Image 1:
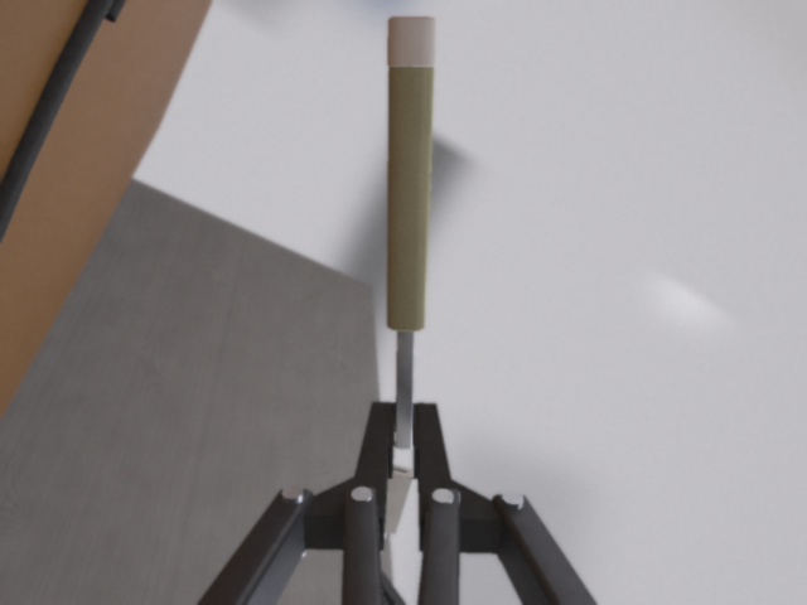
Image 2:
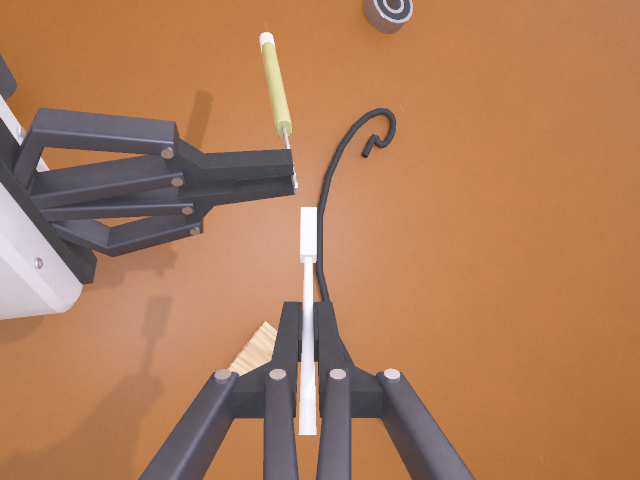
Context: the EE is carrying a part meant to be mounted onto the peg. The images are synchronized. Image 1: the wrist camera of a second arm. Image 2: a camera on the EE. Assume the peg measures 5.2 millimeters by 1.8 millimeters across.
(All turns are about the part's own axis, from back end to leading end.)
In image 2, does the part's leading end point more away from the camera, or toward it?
away
